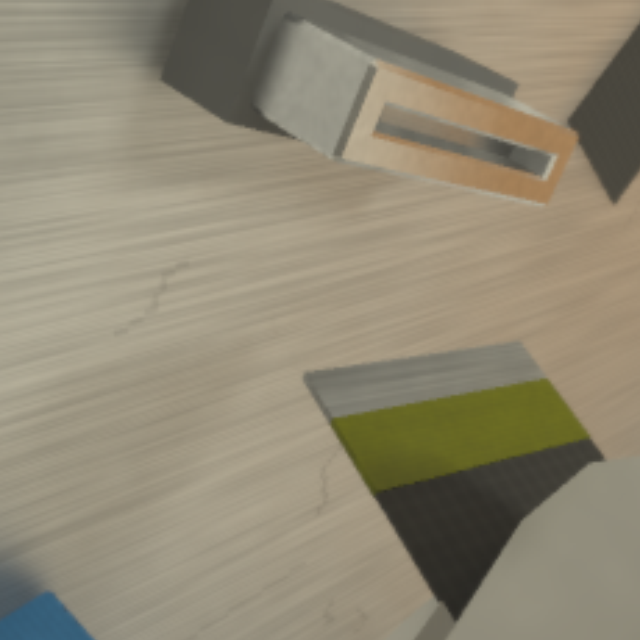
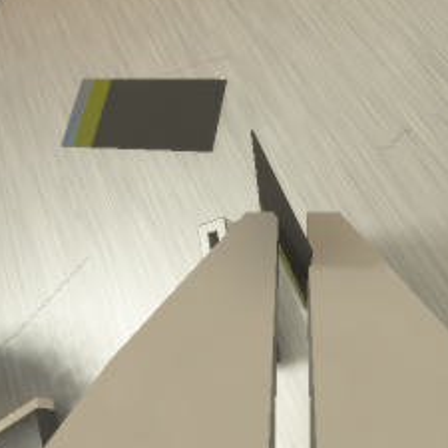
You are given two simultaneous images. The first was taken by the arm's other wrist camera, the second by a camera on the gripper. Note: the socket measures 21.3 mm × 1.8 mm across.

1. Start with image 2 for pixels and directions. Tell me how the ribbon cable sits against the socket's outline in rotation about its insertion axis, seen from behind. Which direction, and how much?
Counterclockwise, 13 degrees
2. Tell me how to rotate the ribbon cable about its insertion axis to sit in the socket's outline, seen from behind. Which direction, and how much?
Clockwise, 13 degrees
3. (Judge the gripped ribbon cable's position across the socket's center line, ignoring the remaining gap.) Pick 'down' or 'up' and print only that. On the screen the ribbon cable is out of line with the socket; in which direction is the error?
up
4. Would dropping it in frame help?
Yes
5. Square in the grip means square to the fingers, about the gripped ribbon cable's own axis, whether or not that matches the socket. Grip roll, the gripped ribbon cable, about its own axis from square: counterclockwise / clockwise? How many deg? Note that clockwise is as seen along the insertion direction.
Counterclockwise, 27 deg
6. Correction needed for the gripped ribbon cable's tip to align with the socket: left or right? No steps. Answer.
Left
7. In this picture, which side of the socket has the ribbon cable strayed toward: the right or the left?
It has strayed toward the right.
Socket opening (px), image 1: [476, 146]
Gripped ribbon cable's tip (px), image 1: [421, 357]
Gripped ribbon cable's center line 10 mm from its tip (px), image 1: [492, 464]
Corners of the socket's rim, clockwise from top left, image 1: [386, 106], [554, 157], [545, 178], [375, 132]
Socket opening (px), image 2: [220, 282]
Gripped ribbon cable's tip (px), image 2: [283, 260]
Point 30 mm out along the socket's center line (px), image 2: [155, 246]
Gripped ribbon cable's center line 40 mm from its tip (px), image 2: [280, 200]
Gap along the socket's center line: 4.0 mm
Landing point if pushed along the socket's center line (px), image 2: [289, 264]
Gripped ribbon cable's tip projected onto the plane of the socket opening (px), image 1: [383, 331]
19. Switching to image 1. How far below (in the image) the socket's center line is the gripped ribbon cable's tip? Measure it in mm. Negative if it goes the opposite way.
15.1
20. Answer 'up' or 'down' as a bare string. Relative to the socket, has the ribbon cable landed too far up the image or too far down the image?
down
